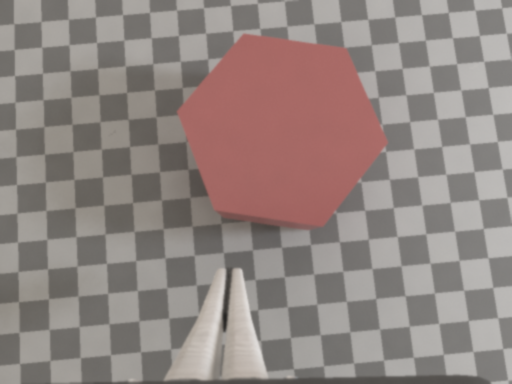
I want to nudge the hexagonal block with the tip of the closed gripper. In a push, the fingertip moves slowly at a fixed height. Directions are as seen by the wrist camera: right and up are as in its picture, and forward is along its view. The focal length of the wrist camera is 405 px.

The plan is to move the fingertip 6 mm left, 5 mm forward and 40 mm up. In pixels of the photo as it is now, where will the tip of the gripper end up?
(216, 170)

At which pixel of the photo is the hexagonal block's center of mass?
(278, 141)

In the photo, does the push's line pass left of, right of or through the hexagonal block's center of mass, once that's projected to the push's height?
Left of it

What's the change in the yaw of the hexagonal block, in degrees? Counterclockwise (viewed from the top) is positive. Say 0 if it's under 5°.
-16

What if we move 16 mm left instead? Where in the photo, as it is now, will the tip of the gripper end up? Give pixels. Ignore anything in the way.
(187, 276)

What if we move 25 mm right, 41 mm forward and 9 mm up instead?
(287, 240)

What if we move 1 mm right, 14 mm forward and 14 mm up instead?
(234, 234)

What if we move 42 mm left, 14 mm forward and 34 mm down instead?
(130, 351)

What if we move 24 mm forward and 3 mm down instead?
(233, 271)

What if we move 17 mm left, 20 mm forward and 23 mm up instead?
(193, 212)
